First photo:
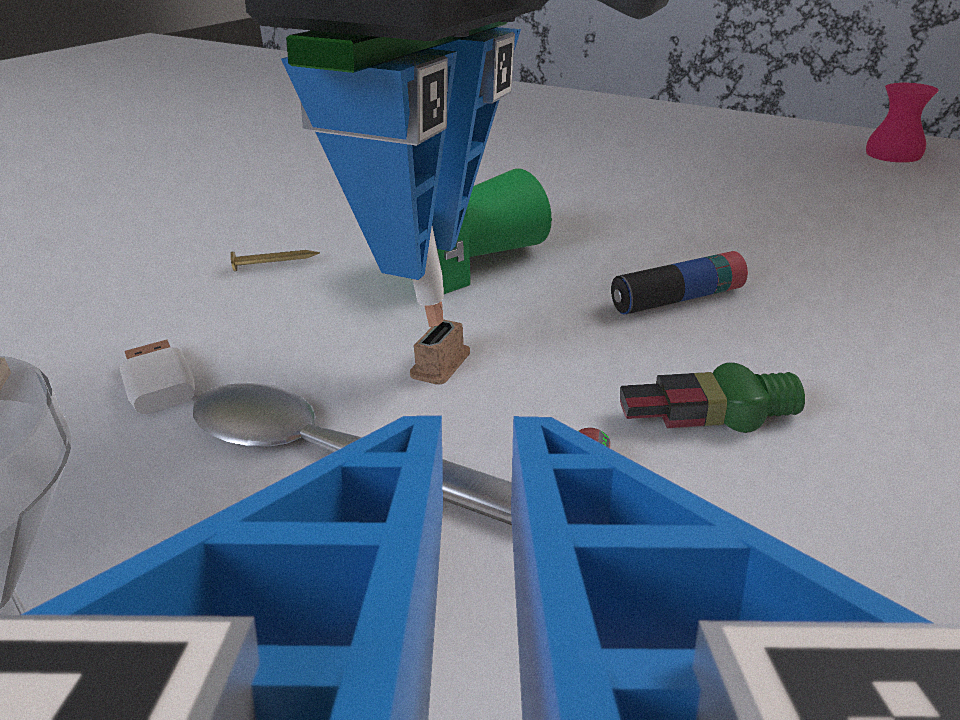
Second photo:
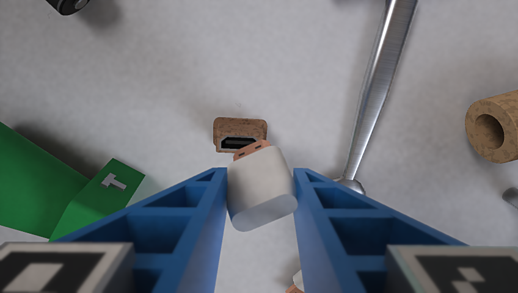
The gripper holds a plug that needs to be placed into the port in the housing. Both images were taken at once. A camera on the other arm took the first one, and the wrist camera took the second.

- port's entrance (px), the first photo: [438, 333]
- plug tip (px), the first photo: [435, 314]
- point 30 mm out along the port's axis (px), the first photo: [432, 248]
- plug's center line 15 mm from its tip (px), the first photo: [426, 272]
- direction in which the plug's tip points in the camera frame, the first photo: [0.15, 0.81, 0.57]
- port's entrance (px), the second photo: [240, 143]
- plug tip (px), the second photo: [251, 149]
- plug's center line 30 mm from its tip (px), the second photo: [263, 205]
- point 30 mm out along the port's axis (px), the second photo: [239, 183]
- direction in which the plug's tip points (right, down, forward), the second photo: [-0.13, -0.48, 0.87]
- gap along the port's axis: 9.5 mm
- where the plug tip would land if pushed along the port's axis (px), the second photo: [250, 139]
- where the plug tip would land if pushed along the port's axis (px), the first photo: [437, 340]
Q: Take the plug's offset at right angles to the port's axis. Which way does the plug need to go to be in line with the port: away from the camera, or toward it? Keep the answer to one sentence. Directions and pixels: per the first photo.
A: It needs to go away from the camera.
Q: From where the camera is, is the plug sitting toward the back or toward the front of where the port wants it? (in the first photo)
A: front
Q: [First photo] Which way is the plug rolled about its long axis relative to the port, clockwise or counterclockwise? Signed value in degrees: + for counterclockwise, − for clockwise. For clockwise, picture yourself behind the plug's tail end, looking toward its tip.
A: 28
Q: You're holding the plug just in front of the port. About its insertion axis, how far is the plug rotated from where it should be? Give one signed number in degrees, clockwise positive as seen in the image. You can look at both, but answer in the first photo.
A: -28°
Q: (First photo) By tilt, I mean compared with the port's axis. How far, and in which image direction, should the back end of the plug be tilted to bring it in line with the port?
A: 7° to the right
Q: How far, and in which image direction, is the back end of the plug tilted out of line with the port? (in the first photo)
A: 7° to the left
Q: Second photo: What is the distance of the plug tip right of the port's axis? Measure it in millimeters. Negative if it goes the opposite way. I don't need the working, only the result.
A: 4.1
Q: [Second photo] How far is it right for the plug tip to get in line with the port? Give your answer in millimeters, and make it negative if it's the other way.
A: -4.1
